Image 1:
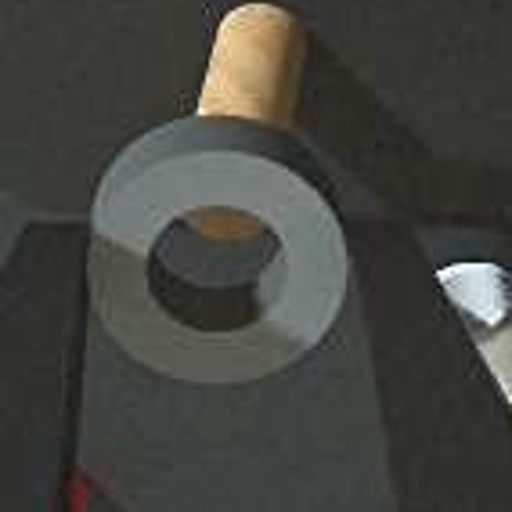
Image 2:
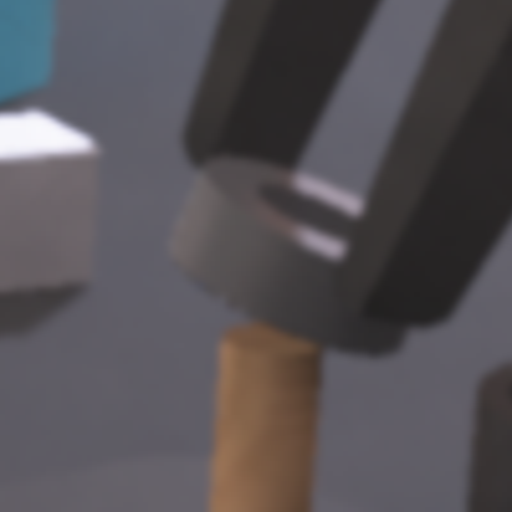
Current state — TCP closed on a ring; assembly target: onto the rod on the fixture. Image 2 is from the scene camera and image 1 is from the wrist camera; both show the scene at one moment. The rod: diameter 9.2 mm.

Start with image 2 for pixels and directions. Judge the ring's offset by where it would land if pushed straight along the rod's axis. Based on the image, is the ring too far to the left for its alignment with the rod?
No

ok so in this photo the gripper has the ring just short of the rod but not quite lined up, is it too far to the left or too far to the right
too far to the right

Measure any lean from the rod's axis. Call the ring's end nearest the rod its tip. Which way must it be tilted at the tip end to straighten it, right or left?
right

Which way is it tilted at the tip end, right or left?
left

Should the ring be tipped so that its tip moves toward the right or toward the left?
Its tip should move toward the right.
